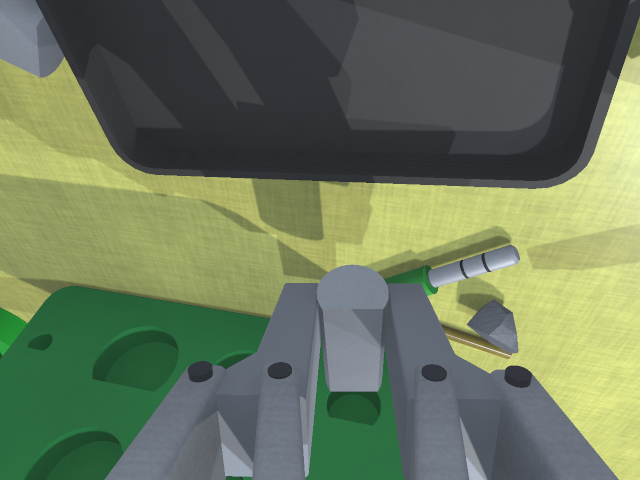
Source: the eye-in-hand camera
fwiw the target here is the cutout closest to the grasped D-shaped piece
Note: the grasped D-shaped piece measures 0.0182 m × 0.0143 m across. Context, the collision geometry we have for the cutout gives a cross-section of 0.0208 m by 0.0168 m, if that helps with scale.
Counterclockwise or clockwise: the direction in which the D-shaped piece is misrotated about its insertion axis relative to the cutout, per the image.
counterclockwise
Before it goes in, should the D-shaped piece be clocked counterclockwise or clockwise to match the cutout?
clockwise
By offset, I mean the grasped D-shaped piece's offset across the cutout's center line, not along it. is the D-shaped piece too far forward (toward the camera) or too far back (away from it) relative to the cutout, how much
too far forward, 6.6 mm
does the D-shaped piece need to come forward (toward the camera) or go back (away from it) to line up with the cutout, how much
back, 6.6 mm
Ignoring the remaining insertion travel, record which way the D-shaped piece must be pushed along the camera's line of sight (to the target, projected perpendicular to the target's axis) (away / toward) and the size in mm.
Away, 6.6 mm
